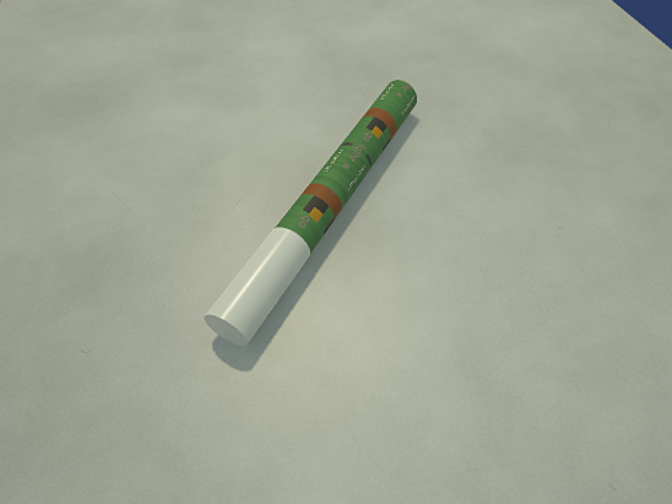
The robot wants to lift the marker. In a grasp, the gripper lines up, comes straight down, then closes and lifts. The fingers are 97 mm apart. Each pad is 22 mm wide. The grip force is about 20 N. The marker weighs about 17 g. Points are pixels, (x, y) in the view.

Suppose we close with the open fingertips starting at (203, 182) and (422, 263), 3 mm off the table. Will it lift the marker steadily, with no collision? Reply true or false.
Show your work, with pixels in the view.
Way in: clear.
The fingers overlap it by 13 mm from their tips.
Width at the pads: 15 mm
Once gripped, the pads press on it head-on.
Weight: about 17 g
Center of mass: (329, 191), 14 mm horizontally from the middle of where it's gripped
The pads can hold that.
Answer: true
